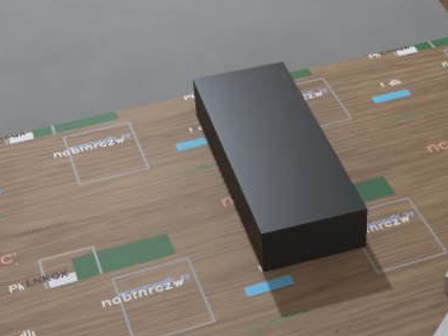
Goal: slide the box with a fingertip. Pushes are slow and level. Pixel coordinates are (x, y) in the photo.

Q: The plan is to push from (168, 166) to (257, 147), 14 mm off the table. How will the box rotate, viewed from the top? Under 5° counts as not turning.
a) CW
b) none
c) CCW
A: a
